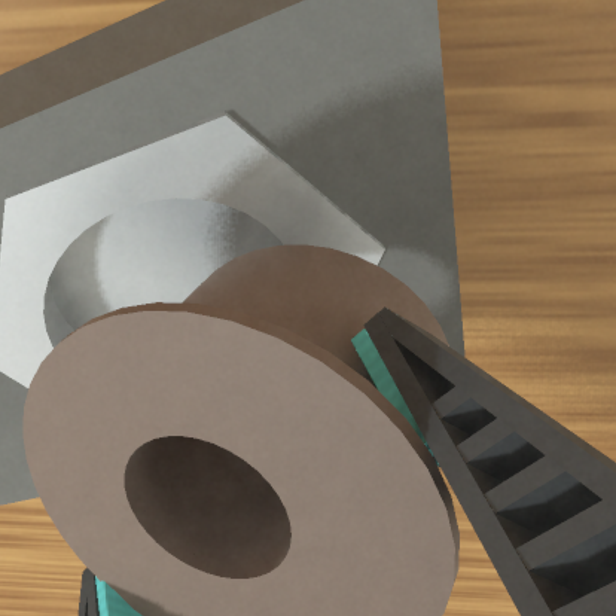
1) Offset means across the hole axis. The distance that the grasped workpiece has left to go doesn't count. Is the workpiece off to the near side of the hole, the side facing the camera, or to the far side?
far
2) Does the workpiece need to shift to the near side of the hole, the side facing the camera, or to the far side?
near
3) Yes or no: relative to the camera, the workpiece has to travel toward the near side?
Yes
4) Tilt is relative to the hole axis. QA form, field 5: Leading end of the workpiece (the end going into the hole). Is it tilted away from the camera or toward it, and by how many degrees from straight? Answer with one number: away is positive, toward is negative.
13°
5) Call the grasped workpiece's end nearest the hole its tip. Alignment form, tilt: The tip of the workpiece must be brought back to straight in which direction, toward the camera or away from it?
The tip must be brought back 13° toward the camera.
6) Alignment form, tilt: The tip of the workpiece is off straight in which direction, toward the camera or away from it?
The tip is off straight by 13° away from the camera.
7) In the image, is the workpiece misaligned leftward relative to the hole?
No
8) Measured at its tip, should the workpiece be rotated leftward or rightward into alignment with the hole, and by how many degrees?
Leftward, 27°
